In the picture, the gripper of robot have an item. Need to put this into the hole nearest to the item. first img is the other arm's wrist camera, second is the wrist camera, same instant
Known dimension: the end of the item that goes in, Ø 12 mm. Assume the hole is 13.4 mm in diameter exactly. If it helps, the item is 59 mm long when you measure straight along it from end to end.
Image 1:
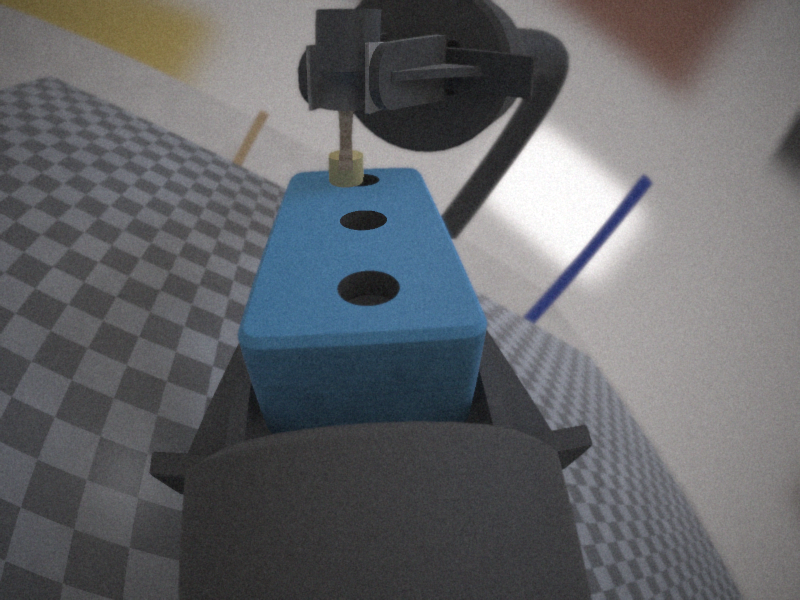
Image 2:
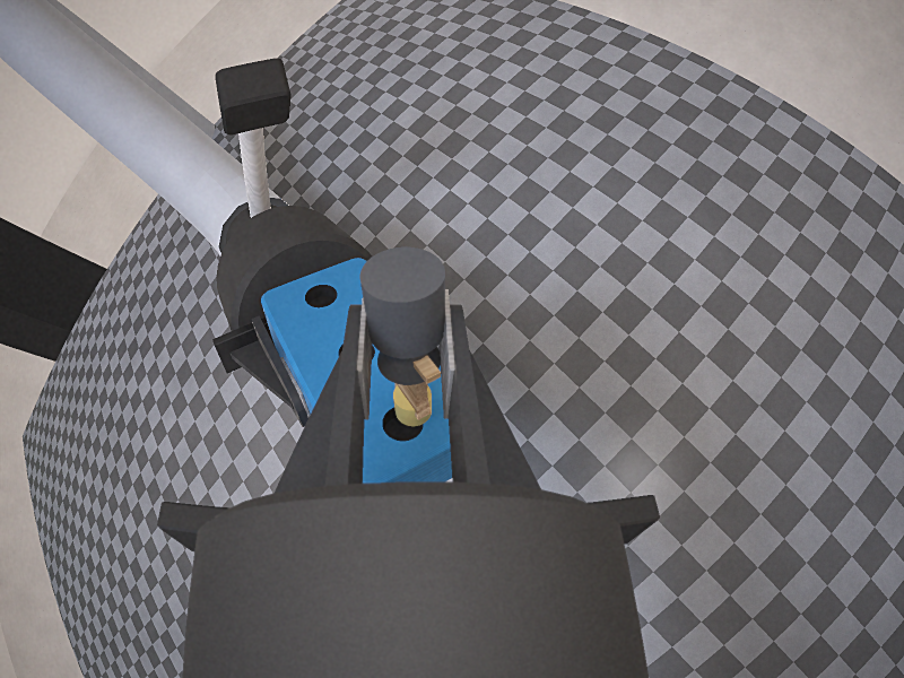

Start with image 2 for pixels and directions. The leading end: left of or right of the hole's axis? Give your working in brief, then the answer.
Leading end at [413, 411], hole at [402, 423]
Gap along the axis ≈ 0.4 mm
Pushed straight in, it lands at [413, 412]
Its miss has a component of 10.9 px right
Scale that way ≈ 3.07 px/mm
Offset = 10.9 / 3.07 = 3.6 mm
Answer: right
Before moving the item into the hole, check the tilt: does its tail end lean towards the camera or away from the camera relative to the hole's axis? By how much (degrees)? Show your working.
If it were straight, the item would be seen about 32° from end-on
It's seen about 33° from end-on
Its tail end leans 33 - 32 = 1° away from the camera, so its leading end points towards the camera
Answer: away, 1°
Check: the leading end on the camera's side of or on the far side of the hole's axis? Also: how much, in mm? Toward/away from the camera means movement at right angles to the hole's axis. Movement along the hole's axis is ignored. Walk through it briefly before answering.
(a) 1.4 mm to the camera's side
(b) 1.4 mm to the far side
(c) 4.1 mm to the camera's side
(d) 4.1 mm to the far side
Image 2: leading end at [413, 411], hole at [402, 423]
Image 1: leading end at [346, 181], hole at [360, 179]
Let g be the gap along the axis, d the offset away from image 2's camera, and s the offset to the right in image 2
s ≈ 3.6 mm
In image 2 it looks 3.7 mm out along the axis: 0.5 g + 0.86 d - 0.02 s = 3.7
In image 1 it looks -0.2 mm out along the axis: 0.94 g - 0.29 d + 0.16 s = -0.2
Solving: g = 0.4 mm, d = 4.1 mm
Answer: d
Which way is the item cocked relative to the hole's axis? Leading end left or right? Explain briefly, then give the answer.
Leading end at [413, 411]
50 mm back along its center line: [404, 300]
If it were straight, that would be at [415, 303]
The difference has a component of 11.2 px left
At about 4.08 px/mm, that's 11.2 / 4.08 = 2.7 mm
Its tail end leans asin(2.7 / 50) = 3° that way, so its leading end points right
Answer: right
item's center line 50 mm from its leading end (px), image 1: [347, 36]
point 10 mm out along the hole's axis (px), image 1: [359, 153]
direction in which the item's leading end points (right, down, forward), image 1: [-0.05, 0.78, 0.62]
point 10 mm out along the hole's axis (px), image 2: [402, 406]
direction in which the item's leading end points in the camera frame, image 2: [-0.02, 0.66, 0.75]
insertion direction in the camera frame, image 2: [-0.07, 0.65, 0.76]
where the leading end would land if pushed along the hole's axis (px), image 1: [346, 182]
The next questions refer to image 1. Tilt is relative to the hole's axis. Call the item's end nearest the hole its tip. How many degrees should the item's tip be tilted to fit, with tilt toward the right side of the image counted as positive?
2°
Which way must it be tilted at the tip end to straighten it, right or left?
right
